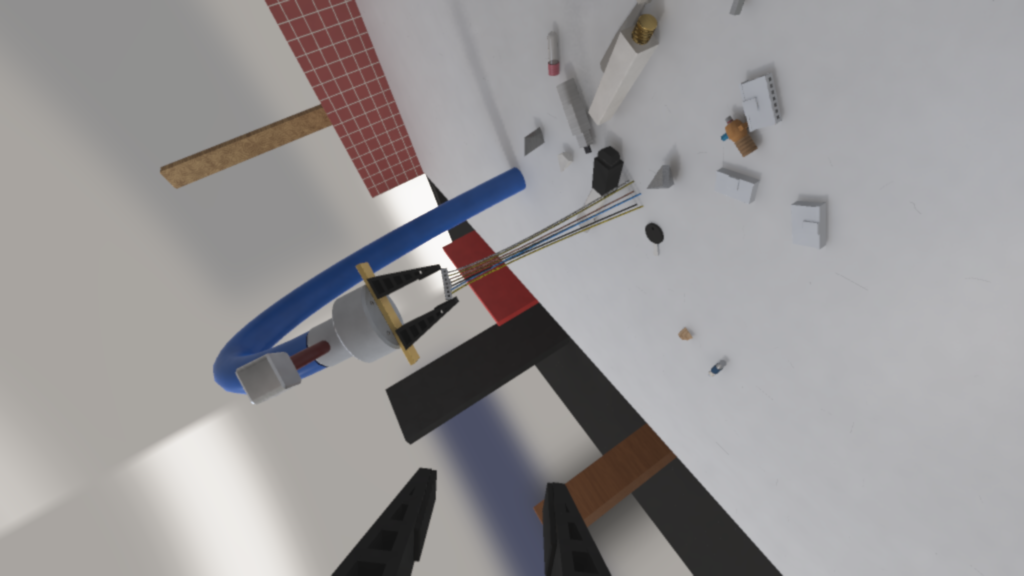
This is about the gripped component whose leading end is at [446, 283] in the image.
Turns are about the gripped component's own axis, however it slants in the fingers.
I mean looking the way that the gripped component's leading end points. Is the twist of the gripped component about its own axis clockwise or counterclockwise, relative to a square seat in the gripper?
counterclockwise
